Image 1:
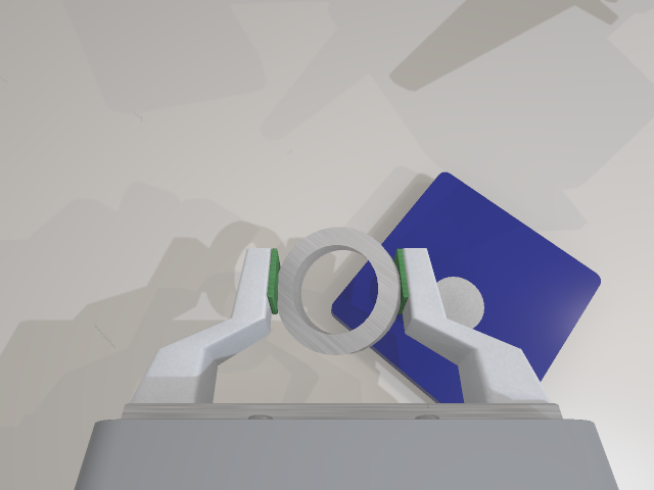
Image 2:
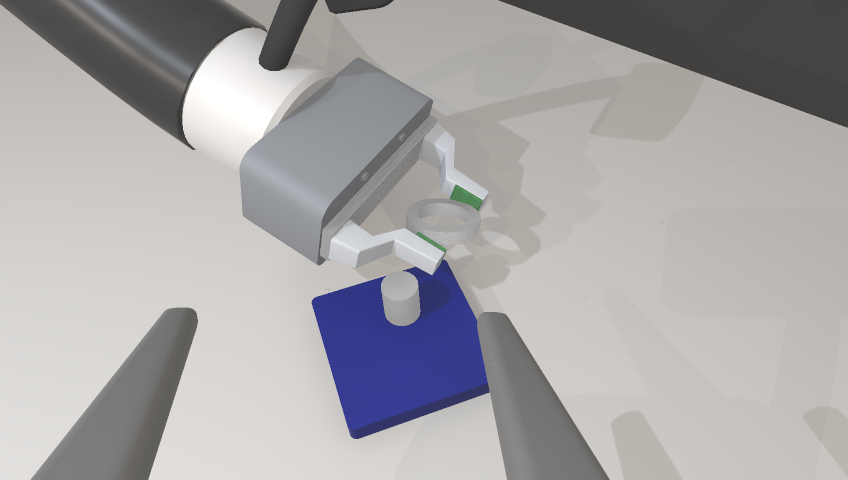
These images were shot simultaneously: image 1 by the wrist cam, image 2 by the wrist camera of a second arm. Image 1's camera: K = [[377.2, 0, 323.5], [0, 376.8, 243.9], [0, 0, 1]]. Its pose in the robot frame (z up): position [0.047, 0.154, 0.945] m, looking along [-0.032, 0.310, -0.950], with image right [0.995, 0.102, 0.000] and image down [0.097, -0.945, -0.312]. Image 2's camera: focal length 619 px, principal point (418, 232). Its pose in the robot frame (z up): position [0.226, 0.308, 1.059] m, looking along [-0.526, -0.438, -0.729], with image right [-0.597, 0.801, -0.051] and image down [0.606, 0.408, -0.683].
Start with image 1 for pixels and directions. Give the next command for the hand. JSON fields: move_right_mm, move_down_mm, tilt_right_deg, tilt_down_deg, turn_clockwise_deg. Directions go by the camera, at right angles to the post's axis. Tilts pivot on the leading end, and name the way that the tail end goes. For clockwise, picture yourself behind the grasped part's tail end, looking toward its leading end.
{"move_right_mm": 38.6, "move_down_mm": 2.7, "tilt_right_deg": 19, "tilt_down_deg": -4, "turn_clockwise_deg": 0}
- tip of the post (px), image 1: (456, 303)
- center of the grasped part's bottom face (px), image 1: (340, 291)
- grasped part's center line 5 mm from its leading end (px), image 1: (335, 289)
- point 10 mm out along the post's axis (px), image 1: (467, 298)
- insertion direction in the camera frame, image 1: [0.00, 0.31, 0.95]
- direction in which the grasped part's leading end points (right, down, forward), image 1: [0.32, 0.23, 0.92]
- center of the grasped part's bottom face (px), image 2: (442, 226)
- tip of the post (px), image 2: (399, 285)
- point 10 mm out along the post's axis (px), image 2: (397, 272)
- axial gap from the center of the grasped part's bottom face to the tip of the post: 7 mm
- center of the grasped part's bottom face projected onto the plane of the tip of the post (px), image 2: (442, 236)
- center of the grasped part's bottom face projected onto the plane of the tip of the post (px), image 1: (339, 295)
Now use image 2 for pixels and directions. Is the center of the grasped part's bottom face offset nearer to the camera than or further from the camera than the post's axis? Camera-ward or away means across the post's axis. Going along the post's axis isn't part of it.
further
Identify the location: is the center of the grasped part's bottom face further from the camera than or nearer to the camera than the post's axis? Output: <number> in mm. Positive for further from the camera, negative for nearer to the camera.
31
